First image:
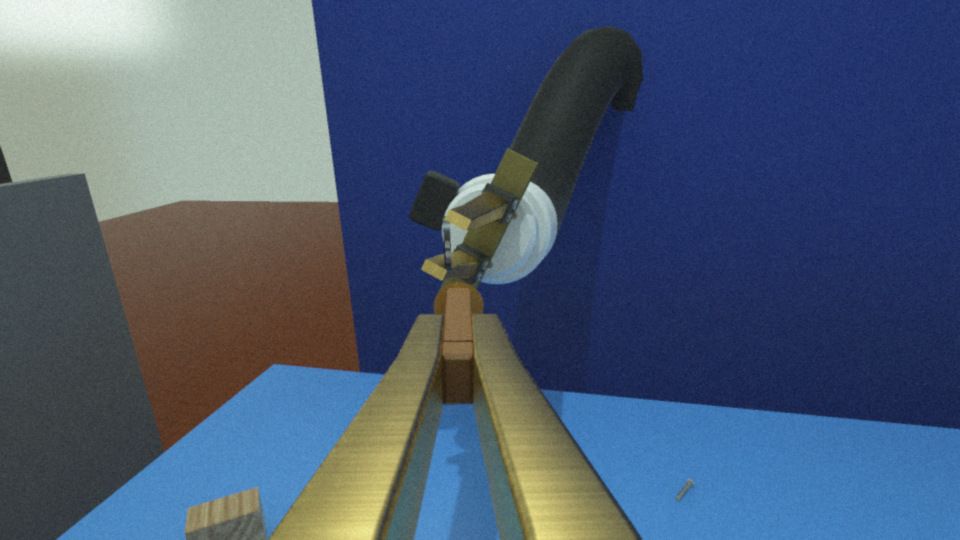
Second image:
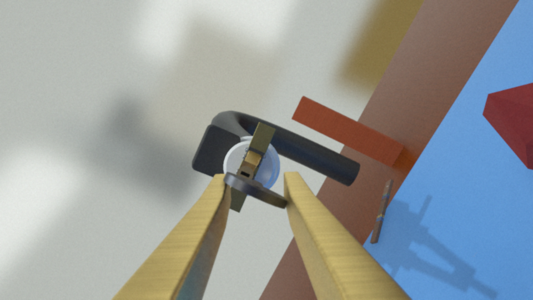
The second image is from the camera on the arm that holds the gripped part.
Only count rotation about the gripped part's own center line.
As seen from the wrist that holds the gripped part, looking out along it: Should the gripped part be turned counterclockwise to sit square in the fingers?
yes
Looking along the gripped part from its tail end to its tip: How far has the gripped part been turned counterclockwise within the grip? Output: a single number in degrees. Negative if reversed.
-26.5
